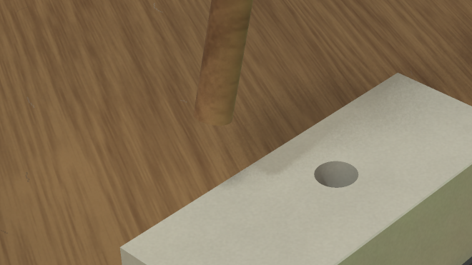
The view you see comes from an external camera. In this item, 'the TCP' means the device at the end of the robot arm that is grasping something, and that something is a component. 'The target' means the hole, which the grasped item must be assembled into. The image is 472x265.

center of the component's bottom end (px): (212, 117)
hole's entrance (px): (336, 174)
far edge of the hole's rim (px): (335, 161)
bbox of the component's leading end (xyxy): [193, 108, 232, 125]
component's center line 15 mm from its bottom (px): (224, 47)
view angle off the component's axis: 66 deg
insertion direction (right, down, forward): [-0.01, 0.81, 0.59]
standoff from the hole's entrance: 0.0222 m
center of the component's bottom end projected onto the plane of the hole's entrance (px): (218, 204)
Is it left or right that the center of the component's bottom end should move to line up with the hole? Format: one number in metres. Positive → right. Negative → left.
0.0253
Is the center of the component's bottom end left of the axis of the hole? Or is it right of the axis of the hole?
left
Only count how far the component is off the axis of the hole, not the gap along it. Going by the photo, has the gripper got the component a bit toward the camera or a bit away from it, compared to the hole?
A bit toward the camera, 9.8 mm.
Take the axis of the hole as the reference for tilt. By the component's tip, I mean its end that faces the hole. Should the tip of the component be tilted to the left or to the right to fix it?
The tip should be tilted to the right.
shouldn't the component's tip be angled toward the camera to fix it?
no
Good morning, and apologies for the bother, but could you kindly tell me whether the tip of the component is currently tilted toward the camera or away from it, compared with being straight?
Toward
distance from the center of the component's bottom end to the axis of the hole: 0.0271 m
